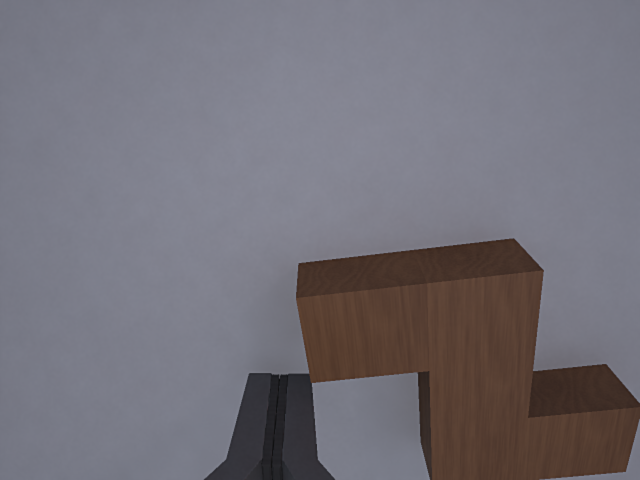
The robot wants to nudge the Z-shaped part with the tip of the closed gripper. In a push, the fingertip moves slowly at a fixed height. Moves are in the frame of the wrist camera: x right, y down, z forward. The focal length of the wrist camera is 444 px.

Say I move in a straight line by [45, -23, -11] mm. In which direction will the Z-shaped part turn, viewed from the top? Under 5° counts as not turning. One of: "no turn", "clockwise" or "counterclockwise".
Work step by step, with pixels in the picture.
The push goes from [280, 384] to [432, 318].
In the picture, it goes mostly right.
The center of mass is at [470, 372]. Projected to the push's height, it's at [466, 364].
The push's line passes above the center of mass.
Pushing right, above the center of mass, turns it clockwise.
Answer: clockwise
